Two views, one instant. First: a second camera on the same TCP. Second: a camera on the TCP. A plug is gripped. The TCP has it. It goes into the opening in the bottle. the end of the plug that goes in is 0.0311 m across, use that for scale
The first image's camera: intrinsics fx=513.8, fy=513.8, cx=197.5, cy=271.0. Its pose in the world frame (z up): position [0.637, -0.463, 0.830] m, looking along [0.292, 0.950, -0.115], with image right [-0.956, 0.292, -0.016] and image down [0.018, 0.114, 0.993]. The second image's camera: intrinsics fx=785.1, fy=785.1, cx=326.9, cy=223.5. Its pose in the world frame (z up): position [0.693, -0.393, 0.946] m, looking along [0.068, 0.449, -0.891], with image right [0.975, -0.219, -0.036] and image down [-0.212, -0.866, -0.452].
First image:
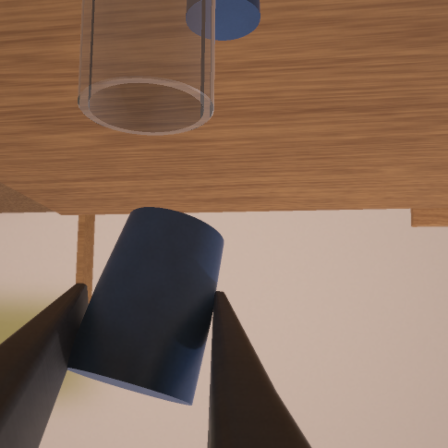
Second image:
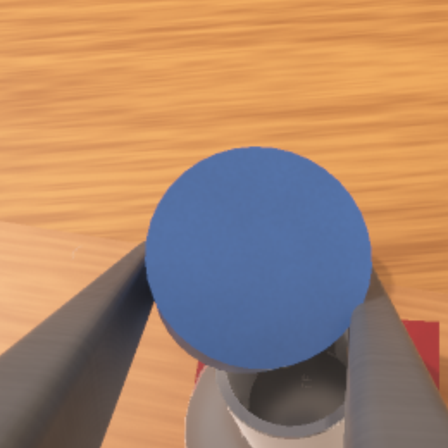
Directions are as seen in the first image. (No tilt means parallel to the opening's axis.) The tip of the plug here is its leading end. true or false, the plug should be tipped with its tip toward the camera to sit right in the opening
true
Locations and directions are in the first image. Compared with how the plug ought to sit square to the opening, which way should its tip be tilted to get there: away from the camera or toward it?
Toward it
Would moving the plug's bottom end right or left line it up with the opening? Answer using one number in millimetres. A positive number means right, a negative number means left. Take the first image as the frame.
-9
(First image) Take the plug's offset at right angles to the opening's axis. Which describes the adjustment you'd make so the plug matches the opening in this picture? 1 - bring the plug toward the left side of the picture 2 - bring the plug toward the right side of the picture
1
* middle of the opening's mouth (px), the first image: [146, 110]
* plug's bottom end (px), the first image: [176, 230]
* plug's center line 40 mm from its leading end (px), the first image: [131, 374]
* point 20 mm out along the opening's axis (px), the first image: [144, 180]
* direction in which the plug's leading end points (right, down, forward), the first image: [0.27, -0.92, 0.29]
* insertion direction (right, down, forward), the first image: [0.02, -0.99, 0.11]
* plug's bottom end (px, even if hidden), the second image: [234, 301]
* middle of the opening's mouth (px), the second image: [293, 357]
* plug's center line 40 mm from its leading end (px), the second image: [259, 258]
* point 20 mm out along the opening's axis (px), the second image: [286, 328]
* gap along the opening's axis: 34 mm
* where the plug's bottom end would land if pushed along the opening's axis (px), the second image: [255, 353]
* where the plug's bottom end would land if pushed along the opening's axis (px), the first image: [179, 111]
